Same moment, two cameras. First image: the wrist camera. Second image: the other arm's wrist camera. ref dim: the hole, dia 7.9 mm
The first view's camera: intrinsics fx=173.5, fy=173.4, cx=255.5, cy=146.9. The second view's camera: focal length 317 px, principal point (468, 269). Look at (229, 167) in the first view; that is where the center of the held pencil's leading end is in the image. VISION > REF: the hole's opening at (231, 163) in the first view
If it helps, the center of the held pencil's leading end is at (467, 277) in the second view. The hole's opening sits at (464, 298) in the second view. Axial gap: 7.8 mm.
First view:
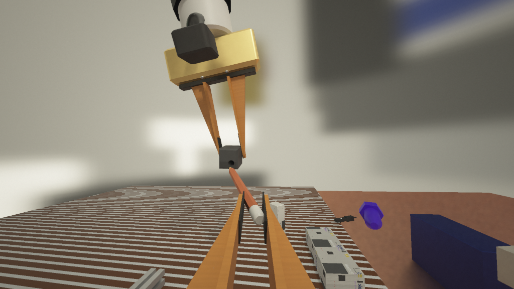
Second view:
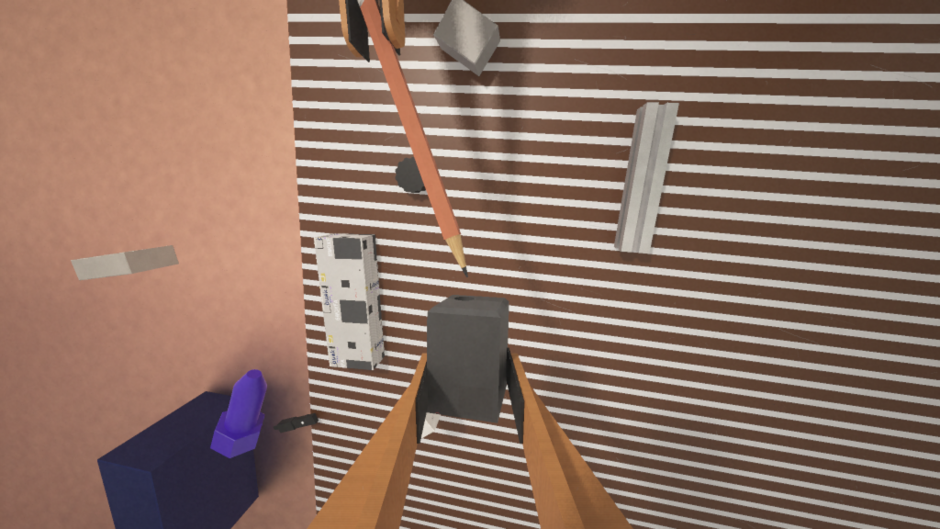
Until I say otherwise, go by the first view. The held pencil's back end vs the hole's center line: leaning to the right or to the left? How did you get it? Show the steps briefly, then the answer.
Leading end at (229, 167)
50 mm back along its center line: (236, 179)
If it were straight, that would be at (217, 179)
The difference has a component of 18.9 px to the right
At about 1.03 px/mm, that's 18.9 / 1.03 = 18.3 mm
Its back end leans asin(18.3 / 50) = 21° that way, so its leading end points to the left
Final answer: right
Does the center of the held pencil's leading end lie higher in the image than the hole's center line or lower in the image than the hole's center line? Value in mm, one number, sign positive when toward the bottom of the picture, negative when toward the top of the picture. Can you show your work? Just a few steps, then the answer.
Leading end at (229, 167), hole at (231, 163)
Gap along the axis ≈ 7.8 mm
Pushed straight in, it lands at (230, 165)
Its miss has a component of 2.4 px toward the bottom of the picture
Scale that way ≈ 0.77 px/mm
Offset = 2.4 / 0.77 = 3.1 mm
Final answer: +3.1
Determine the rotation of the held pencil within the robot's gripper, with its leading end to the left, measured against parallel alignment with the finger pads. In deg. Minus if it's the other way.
+16
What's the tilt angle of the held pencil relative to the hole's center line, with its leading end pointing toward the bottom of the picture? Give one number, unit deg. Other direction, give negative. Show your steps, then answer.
Leading end at (229, 167)
50 mm back along its center line: (236, 179)
If it were straight, that would be at (217, 179)
The difference has a component of 0.5 px toward the bottom of the picture
At about 1.02 px/mm, that's 0.5 / 1.02 = 0.5 mm
Its back end leans asin(0.5 / 50) = 1° that way, so its leading end points toward the top of the picture
Final answer: -1
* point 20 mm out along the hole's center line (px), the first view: (227, 167)
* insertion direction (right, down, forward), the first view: [0.08, -0.13, 0.99]
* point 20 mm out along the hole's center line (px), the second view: (465, 245)
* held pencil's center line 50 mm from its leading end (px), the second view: (423, 155)
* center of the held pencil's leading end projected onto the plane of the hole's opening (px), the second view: (466, 297)
